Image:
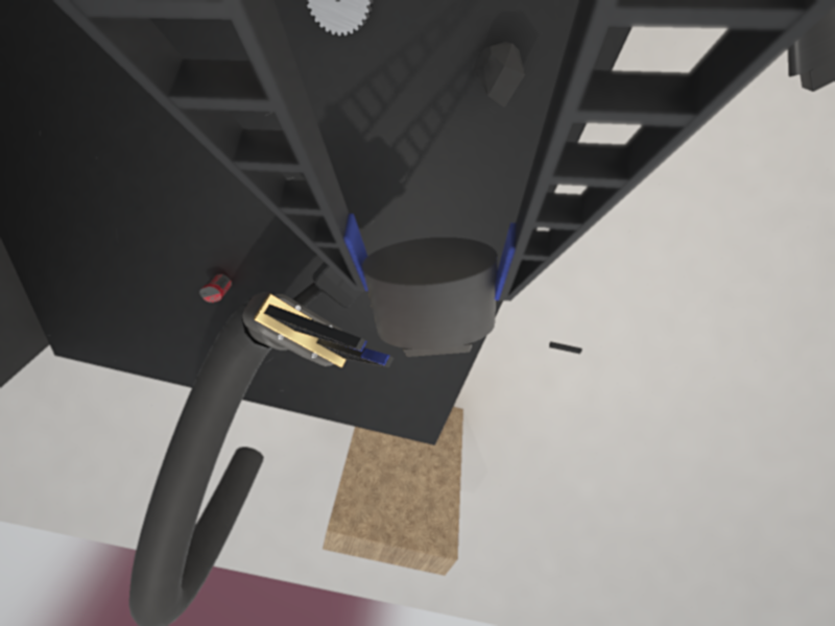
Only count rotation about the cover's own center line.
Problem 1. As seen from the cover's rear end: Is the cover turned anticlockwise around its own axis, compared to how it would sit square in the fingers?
yes
